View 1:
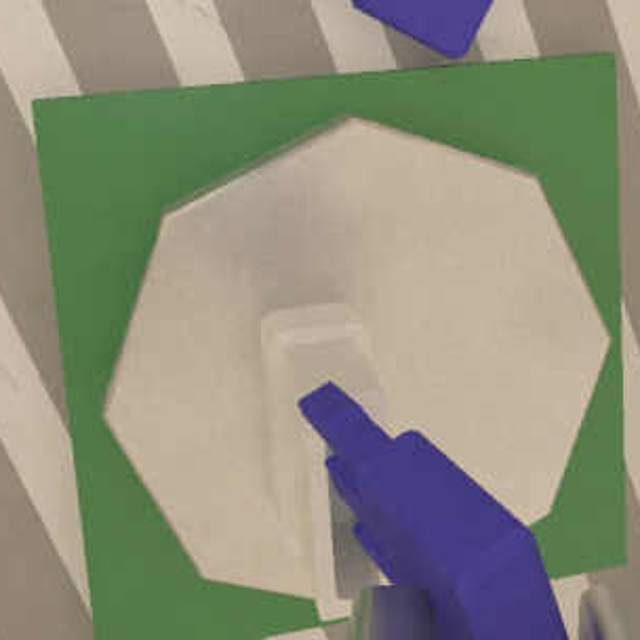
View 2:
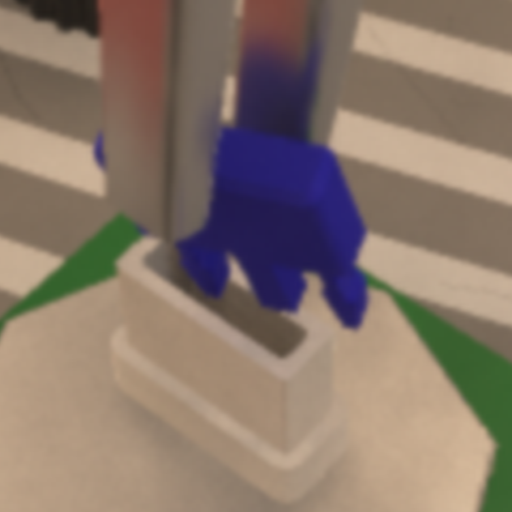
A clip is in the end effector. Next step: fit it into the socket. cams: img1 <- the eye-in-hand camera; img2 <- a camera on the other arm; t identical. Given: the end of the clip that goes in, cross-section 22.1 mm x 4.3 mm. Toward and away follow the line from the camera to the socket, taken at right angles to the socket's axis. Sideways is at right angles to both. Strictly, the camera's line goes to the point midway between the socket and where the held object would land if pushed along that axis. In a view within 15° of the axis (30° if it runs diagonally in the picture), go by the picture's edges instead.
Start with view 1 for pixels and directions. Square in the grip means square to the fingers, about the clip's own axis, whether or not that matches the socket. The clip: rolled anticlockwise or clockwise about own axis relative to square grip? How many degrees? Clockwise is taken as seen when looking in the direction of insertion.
anticlockwise, 21°
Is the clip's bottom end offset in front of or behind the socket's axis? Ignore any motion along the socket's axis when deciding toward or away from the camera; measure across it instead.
in front
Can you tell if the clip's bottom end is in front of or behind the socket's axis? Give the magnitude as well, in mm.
in front, 8.7 mm
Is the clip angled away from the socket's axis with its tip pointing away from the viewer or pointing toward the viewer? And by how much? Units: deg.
toward, 9°
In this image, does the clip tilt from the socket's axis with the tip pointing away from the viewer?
no
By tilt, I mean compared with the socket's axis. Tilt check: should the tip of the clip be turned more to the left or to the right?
right
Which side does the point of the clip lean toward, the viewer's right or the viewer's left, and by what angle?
The viewer's left, 13°
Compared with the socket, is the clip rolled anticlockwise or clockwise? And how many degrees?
anticlockwise, 18°
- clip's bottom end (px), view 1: (344, 463)
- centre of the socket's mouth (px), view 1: (352, 506)
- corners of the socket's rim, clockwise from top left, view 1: (322, 415), (368, 408), (381, 593), (336, 602)
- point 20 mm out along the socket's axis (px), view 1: (395, 615)
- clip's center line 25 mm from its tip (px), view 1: (476, 606)
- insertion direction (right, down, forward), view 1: [-0.21, -0.14, 0.97]
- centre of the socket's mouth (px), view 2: (223, 297)
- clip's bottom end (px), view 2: (286, 297)
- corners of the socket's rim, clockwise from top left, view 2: (138, 262), (166, 235), (311, 332), (283, 361)
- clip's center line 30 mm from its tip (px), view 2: (218, 169)
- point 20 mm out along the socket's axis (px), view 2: (217, 193)
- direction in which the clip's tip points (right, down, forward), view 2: [0.21, 0.58, 0.79]
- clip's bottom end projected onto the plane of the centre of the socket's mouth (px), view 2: (286, 325)
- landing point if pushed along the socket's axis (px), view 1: (334, 438)
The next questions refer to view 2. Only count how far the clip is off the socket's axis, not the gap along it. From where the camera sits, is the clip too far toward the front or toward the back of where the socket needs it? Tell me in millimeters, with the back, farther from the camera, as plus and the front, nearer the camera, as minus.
-4.6 mm
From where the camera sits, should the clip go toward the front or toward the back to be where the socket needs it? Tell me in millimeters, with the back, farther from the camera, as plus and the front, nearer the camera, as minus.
+4.6 mm
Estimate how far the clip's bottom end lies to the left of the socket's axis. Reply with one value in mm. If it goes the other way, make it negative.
-7.5
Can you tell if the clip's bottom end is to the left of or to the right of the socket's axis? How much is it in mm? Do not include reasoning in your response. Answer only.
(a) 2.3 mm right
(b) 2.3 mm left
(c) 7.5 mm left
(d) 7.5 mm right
d
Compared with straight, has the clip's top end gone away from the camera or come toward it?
Toward
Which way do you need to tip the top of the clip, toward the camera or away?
away
